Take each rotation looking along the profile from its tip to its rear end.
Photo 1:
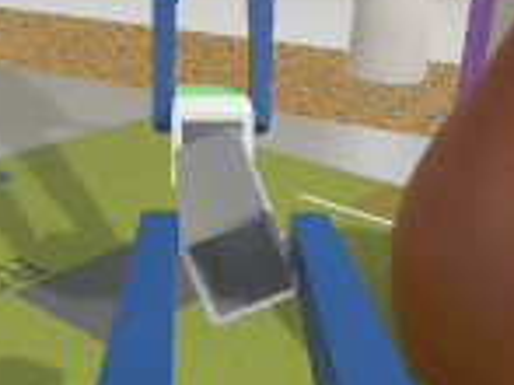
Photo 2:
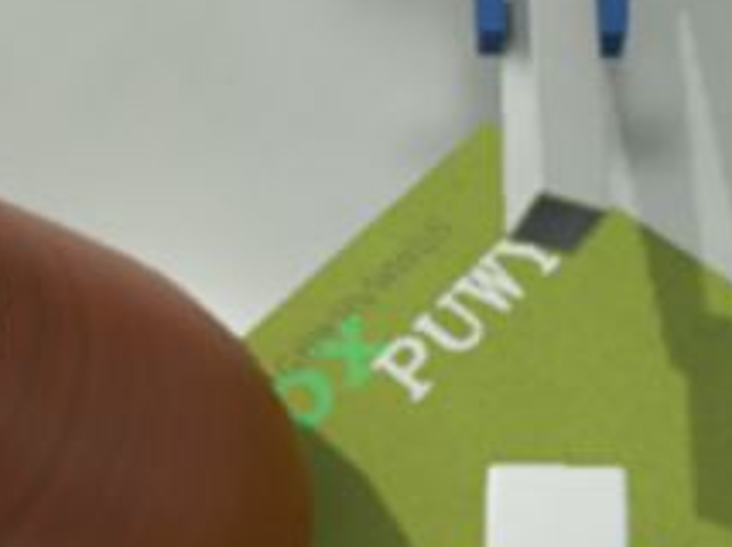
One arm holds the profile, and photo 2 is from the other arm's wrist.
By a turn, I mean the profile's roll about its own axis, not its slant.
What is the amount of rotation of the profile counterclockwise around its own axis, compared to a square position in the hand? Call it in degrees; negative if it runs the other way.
-23
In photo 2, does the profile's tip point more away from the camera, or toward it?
toward
